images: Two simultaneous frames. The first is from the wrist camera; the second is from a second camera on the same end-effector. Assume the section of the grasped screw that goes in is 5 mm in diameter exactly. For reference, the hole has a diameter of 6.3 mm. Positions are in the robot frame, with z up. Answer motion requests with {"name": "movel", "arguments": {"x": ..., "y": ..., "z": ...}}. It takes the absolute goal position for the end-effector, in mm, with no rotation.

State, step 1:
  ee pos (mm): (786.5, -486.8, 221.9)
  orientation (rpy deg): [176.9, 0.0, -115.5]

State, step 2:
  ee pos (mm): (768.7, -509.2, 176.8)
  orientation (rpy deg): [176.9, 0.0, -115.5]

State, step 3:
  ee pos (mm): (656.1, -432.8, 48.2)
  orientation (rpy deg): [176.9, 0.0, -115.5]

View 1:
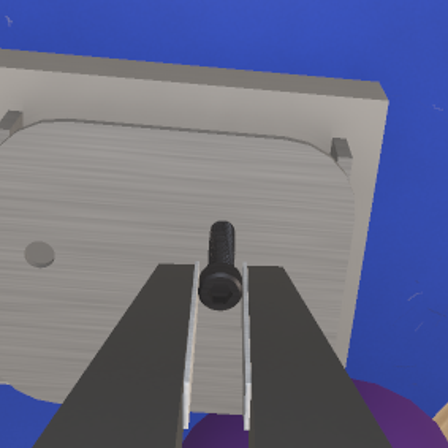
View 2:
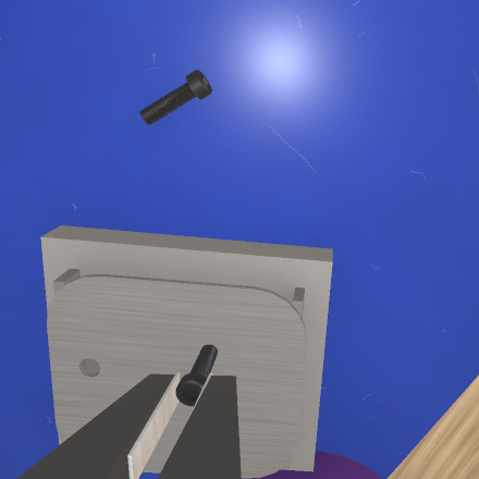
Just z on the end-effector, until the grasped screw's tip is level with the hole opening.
{"name": "movel", "arguments": {"x": 656.1, "y": -432.8, "z": 41.6}}

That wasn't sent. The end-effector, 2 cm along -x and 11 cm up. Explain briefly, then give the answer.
Now at (656.1, -432.8, 48.2)
Move by (-20.0, 0.0, 110.0)
x: 656.1 - 20.0 = 636.1
y: -432.8 + 0.0 = -432.8
z: 48.2 + 110.0 = 158.2
So: {"name": "movel", "arguments": {"x": 636.1, "y": -432.8, "z": 158.2}}

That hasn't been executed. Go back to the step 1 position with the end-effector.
{"name": "movel", "arguments": {"x": 786.5, "y": -486.8, "z": 221.9}}
